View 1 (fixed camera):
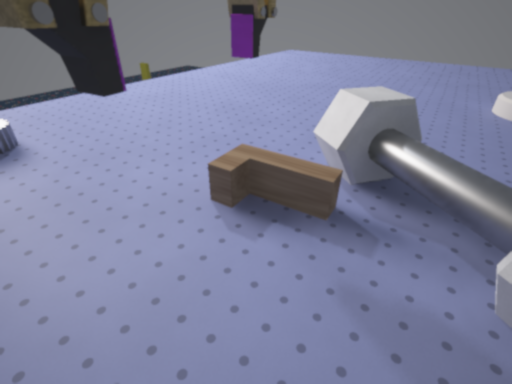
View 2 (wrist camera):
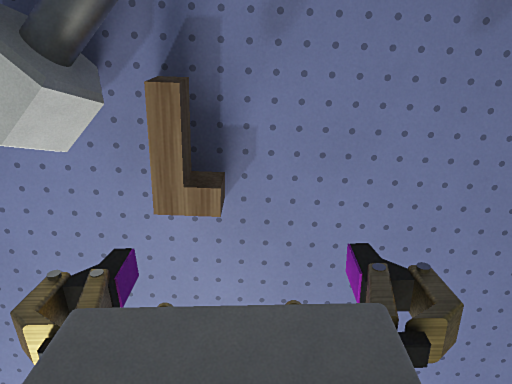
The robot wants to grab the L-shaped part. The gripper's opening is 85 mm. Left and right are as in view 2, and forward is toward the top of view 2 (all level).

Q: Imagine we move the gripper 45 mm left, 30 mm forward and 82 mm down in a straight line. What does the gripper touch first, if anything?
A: The dumbbell
